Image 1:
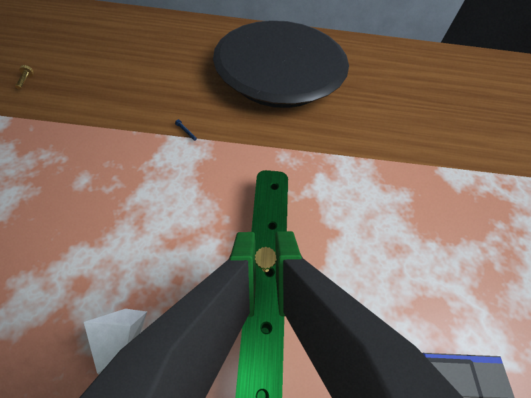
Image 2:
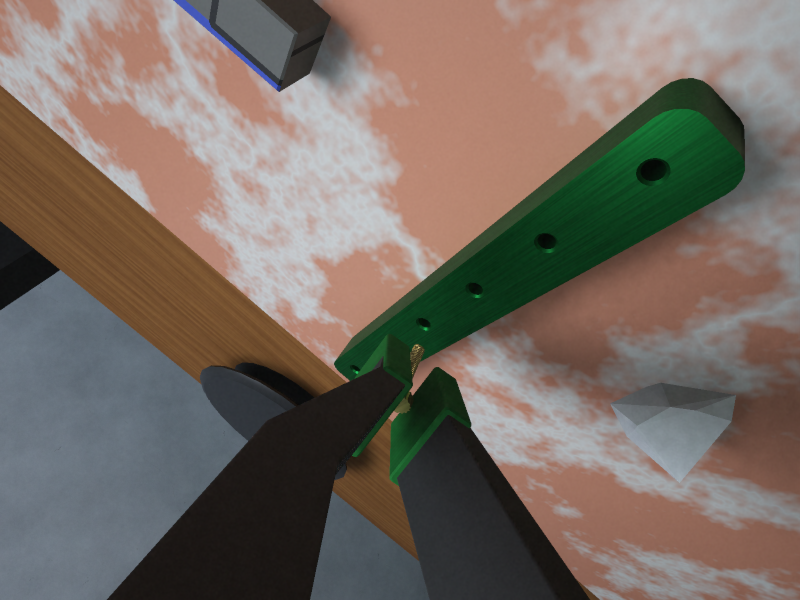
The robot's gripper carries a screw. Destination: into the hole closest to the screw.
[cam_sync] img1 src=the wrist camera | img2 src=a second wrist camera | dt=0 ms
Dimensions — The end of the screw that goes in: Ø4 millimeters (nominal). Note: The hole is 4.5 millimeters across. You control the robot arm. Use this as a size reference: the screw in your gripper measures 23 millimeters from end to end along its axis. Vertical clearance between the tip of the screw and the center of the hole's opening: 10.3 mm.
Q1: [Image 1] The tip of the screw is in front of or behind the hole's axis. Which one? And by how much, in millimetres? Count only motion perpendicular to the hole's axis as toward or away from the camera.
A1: in front, 2.1 mm

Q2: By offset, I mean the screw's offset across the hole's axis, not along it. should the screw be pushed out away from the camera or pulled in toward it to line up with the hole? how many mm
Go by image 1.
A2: pushed out away from the camera, 2.1 mm

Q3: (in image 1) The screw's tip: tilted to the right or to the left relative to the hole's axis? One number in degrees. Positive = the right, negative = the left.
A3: 2

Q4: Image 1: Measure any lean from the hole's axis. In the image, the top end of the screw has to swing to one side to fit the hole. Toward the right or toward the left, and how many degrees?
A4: Toward the right, 2°

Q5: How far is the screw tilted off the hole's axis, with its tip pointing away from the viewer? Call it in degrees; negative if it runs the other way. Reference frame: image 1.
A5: 8

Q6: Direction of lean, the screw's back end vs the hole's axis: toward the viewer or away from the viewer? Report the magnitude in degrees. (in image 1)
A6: toward, 8 degrees
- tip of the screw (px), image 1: (265, 268)
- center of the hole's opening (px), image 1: (269, 271)
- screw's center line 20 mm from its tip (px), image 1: (265, 258)
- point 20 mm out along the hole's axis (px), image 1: (272, 258)
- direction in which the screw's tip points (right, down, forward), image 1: [0.02, 0.41, 0.91]
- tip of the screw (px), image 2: (419, 348)
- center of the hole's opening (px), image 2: (423, 324)
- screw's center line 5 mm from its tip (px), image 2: (414, 359)
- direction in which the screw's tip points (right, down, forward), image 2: [0.35, -0.63, 0.70]
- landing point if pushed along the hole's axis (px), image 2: (432, 327)
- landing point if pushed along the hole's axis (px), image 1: (264, 274)

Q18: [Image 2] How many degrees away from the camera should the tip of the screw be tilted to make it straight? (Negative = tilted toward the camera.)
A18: -7°

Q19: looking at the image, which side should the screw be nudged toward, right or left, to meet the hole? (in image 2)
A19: left

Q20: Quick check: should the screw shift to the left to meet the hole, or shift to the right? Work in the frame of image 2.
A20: It should shift to the left.

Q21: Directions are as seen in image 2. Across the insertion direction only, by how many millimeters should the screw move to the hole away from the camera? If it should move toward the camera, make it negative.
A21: +1.1 mm
